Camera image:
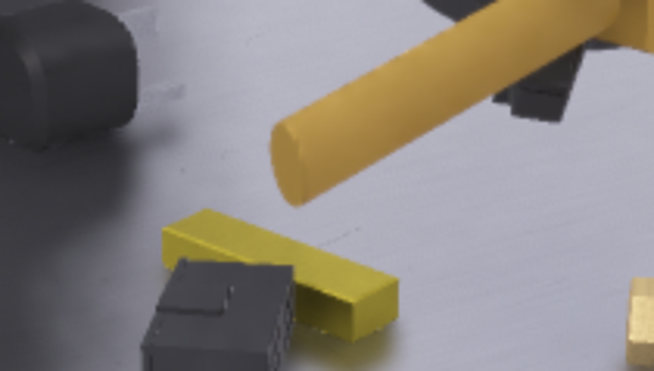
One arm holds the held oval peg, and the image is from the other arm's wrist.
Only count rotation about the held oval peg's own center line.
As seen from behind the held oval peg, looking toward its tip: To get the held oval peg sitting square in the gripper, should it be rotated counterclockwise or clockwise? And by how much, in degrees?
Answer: Counterclockwise, 16.0°
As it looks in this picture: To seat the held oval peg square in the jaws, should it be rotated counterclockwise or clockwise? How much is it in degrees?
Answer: Clockwise, 16.0°
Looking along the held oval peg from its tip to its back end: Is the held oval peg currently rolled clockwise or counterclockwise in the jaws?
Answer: Counterclockwise
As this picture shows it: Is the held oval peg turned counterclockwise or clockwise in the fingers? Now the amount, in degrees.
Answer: Counterclockwise, 16.0°
